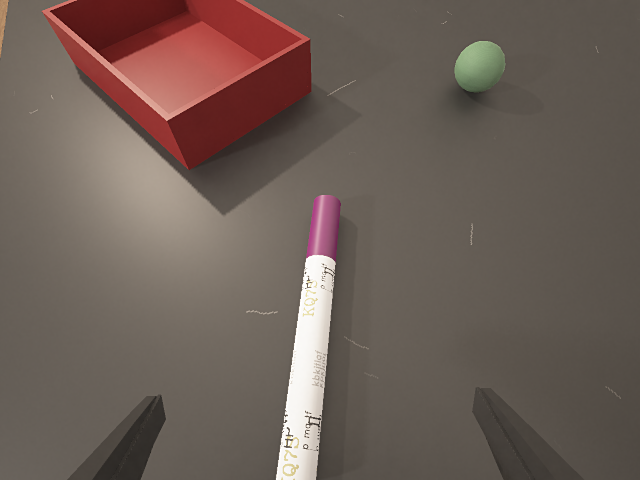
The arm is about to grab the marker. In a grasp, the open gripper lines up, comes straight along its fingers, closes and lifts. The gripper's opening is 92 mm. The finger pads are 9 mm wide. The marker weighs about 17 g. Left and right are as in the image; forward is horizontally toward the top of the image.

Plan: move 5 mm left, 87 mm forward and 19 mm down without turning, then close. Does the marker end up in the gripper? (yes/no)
no
